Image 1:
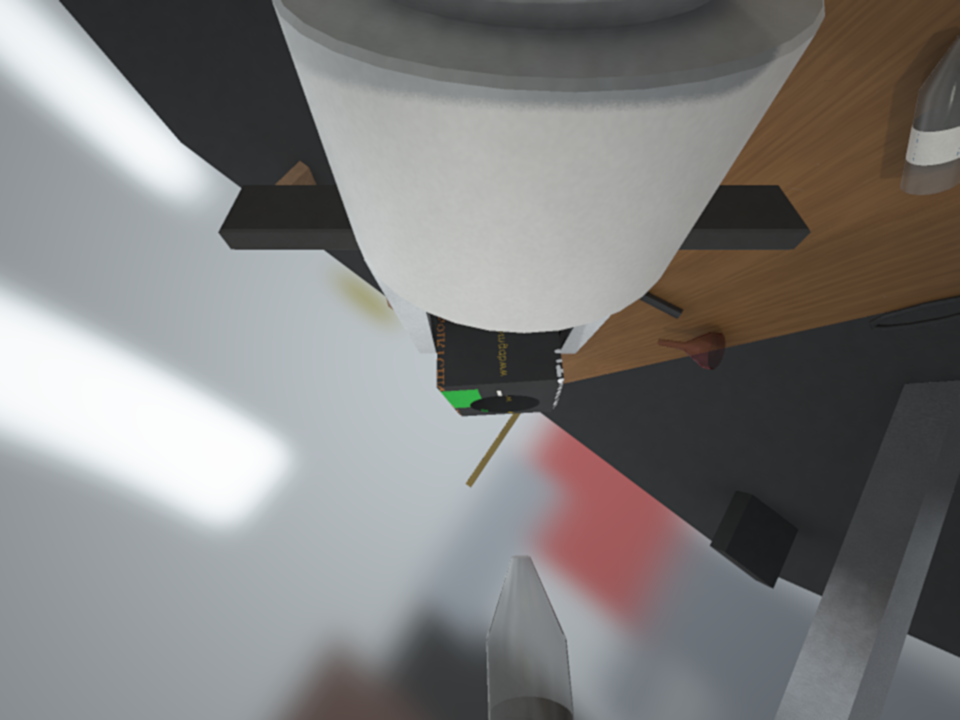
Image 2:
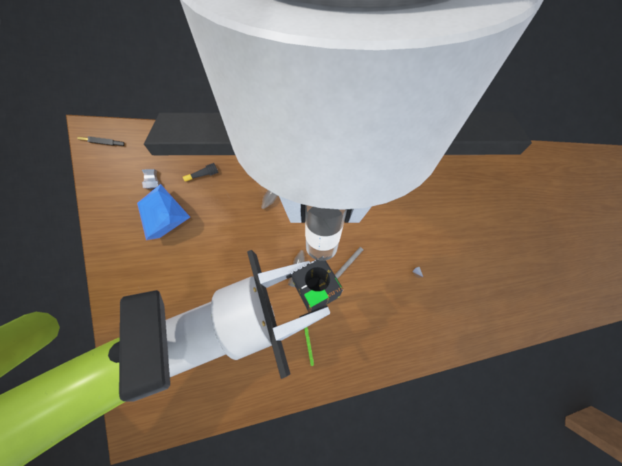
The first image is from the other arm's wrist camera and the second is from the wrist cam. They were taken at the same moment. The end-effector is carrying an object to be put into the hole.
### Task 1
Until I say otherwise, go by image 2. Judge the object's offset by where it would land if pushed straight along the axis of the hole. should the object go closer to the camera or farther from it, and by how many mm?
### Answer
closer to the camera, 3 mm
